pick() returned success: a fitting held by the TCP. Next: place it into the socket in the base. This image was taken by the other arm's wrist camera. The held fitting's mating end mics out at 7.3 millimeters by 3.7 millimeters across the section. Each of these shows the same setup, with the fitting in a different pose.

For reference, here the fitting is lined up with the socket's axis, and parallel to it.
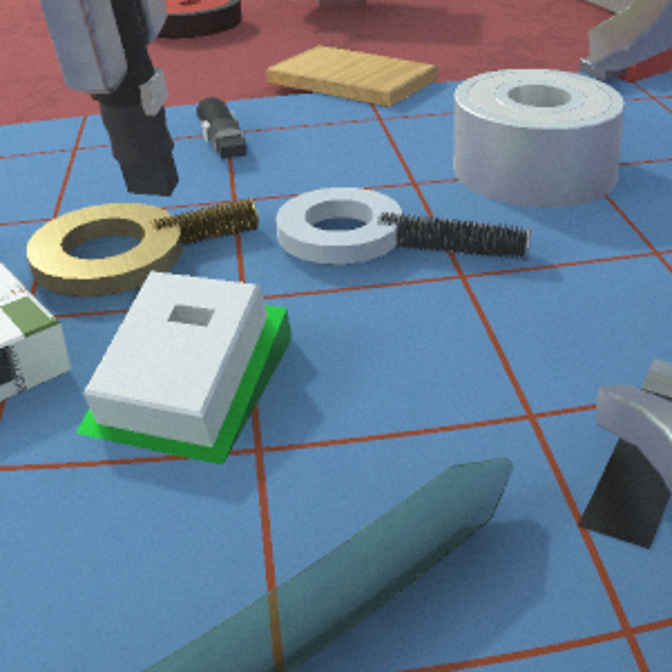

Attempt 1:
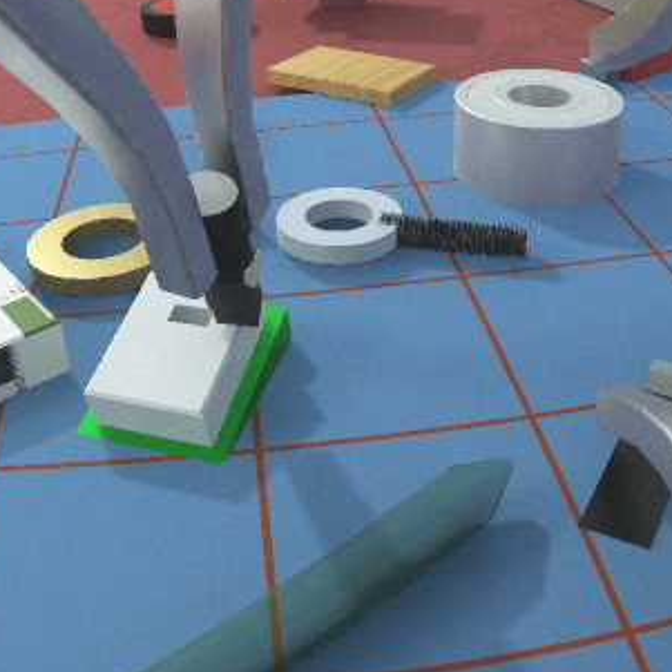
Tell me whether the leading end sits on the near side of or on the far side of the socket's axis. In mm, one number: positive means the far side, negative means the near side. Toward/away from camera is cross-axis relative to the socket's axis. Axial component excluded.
-4
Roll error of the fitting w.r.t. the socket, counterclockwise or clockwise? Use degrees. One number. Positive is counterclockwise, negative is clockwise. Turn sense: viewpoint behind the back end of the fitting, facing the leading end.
+7
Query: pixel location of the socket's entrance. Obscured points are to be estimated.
(191, 315)
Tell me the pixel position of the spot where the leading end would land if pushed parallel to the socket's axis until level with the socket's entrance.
(240, 319)
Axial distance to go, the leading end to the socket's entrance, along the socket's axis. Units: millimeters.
1 mm

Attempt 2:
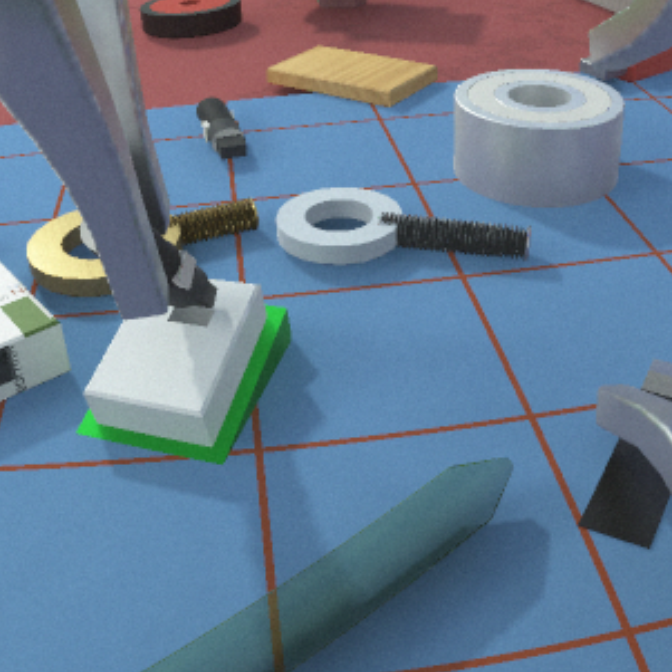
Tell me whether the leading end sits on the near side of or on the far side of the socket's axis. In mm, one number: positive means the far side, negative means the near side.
+3
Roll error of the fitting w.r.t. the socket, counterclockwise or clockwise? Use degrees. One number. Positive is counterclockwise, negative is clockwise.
0
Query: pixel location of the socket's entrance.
(191, 315)
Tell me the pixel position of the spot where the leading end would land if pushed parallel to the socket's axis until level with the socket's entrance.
(198, 300)
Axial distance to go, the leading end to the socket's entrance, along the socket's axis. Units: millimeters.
1 mm

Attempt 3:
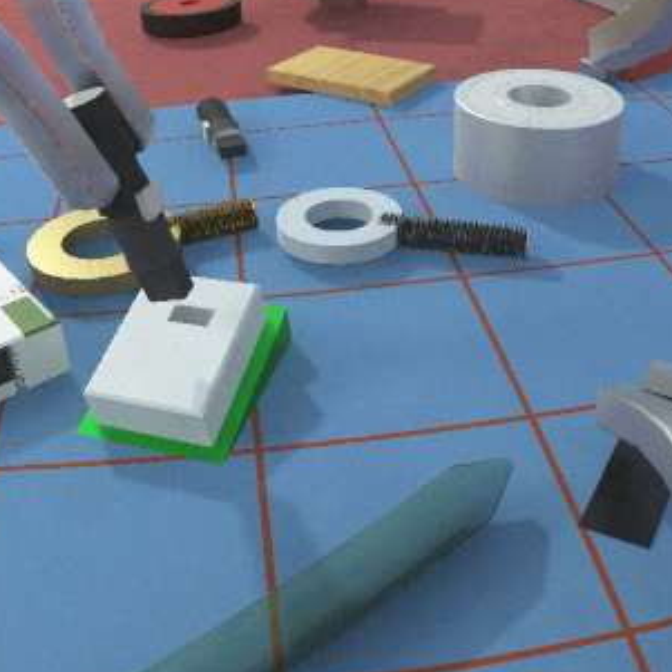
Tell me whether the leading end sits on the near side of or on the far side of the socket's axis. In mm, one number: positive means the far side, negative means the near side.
-3
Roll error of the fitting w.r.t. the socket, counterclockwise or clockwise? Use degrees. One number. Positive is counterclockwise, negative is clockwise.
0
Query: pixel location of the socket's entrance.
(191, 315)
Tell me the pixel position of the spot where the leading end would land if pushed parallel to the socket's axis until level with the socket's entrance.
(183, 329)
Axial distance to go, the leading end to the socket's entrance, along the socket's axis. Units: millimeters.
9 mm

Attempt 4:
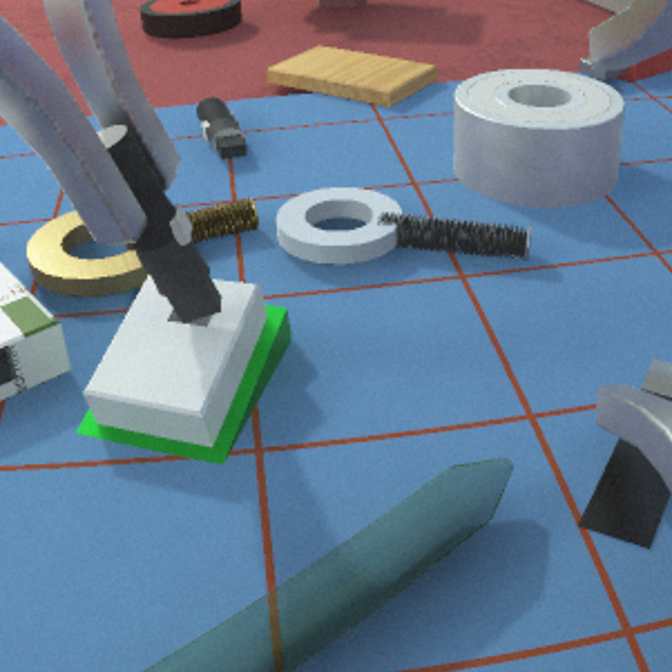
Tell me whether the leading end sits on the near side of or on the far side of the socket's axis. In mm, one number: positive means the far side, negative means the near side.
-2
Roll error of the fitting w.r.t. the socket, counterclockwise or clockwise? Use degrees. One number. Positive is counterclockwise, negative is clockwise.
+19
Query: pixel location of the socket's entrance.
(191, 315)
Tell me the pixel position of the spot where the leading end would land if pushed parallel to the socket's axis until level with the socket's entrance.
(205, 319)
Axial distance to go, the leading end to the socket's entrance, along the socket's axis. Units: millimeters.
2 mm

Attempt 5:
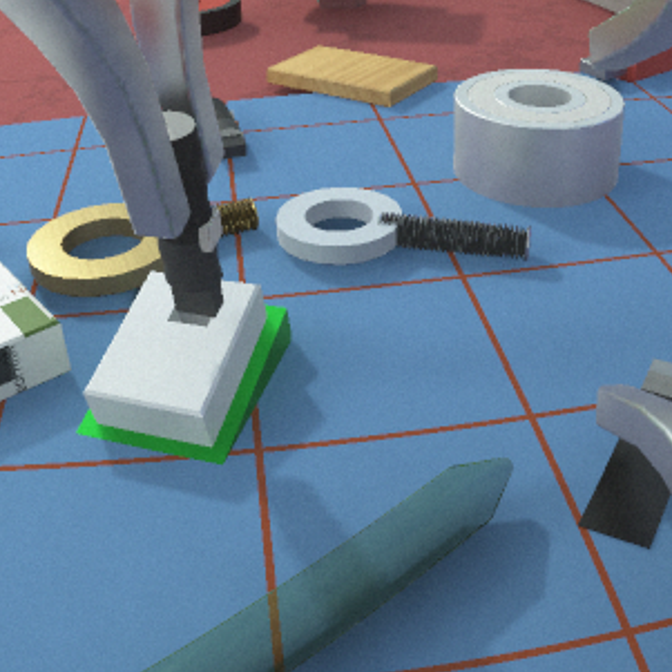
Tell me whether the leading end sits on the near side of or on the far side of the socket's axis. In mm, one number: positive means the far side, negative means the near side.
-4
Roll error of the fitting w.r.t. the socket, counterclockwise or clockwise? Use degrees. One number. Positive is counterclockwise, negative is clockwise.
-1
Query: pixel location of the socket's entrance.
(191, 315)
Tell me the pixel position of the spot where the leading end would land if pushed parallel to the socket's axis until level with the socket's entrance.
(206, 329)
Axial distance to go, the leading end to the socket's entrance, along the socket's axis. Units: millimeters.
6 mm

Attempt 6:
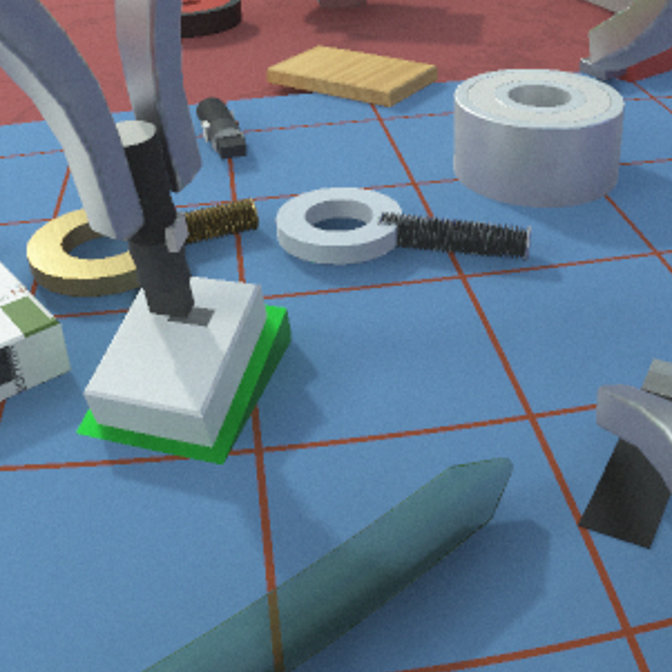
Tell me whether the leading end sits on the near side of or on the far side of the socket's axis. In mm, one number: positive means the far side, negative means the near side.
+3
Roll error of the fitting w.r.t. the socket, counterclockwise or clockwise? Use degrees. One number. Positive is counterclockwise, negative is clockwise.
+1
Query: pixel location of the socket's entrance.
(191, 315)
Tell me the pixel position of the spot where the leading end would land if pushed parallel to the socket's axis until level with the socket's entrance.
(172, 310)
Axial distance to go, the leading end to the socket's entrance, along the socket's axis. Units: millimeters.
0 mm

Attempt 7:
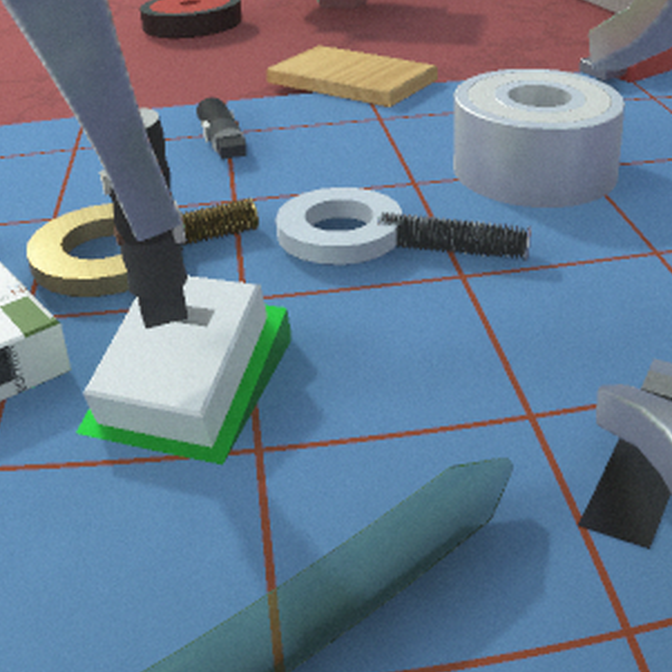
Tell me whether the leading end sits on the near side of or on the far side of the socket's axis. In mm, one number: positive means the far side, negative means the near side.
-6
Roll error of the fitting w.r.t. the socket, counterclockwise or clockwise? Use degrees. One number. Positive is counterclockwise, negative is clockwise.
+36
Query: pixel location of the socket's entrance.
(191, 315)
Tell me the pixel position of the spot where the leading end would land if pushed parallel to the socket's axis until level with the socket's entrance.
(173, 344)
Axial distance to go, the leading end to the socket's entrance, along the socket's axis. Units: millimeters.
7 mm
